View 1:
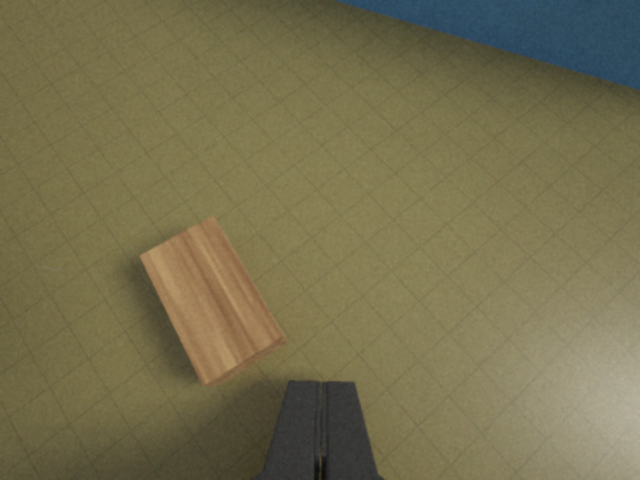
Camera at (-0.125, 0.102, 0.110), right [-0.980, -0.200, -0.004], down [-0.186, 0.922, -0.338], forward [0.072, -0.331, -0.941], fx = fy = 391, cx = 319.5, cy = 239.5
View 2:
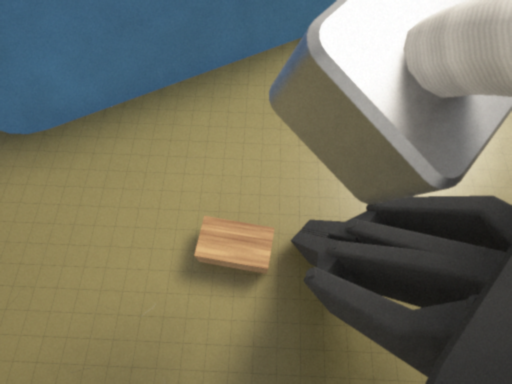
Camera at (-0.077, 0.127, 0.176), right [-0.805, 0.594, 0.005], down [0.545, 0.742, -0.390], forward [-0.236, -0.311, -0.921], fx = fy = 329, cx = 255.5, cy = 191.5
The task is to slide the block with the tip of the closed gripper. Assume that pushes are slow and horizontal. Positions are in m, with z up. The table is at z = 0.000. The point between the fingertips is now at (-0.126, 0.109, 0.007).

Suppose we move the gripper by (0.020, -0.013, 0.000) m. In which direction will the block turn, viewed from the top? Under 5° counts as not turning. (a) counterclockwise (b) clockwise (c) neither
c

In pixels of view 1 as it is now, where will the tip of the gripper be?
(255, 341)

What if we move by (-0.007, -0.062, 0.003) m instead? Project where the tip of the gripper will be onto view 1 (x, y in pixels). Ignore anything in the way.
(389, 188)
